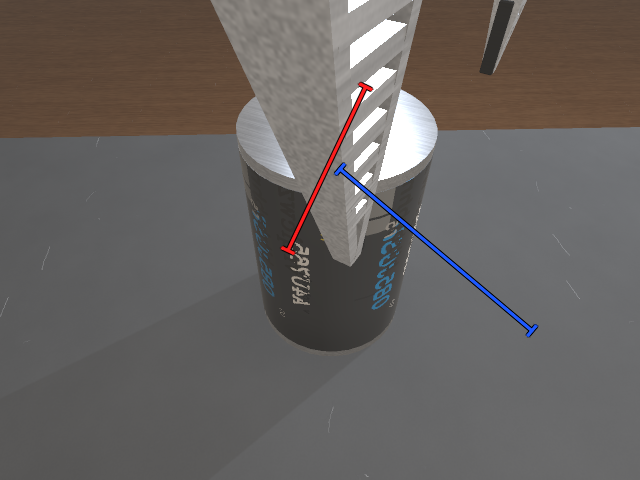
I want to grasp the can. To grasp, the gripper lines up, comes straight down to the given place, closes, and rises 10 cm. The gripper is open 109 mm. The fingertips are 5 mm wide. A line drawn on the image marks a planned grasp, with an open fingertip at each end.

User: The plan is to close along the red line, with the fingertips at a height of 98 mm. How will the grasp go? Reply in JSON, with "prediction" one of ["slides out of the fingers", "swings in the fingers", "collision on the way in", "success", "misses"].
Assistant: {"prediction": "success"}
